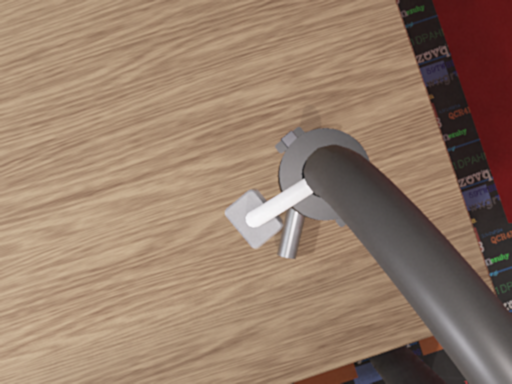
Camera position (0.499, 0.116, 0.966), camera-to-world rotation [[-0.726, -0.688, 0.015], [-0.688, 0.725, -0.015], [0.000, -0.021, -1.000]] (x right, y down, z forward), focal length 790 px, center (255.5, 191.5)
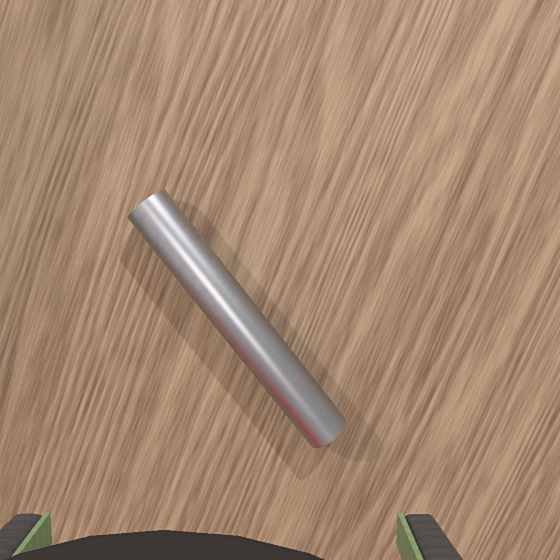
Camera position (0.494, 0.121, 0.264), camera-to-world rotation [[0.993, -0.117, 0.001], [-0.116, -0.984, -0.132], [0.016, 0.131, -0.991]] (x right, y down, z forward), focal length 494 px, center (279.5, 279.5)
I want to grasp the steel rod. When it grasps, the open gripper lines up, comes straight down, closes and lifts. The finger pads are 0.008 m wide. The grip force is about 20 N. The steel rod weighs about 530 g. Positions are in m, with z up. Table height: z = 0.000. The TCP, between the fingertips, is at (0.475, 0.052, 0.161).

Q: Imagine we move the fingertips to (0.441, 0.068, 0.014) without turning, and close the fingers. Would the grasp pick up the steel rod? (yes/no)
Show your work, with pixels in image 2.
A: Open fingertips: (105, 328) and (256, 329)
Their height above the table: 0.014 m
Way in: a finger hits the steel rod at (256, 340).
Answer: no

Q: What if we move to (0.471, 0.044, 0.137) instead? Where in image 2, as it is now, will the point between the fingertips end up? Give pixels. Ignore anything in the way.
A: (220, 504)

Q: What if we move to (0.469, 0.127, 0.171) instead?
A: (134, 197)

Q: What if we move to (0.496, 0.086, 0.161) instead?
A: (301, 371)

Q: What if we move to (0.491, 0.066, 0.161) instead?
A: (286, 460)
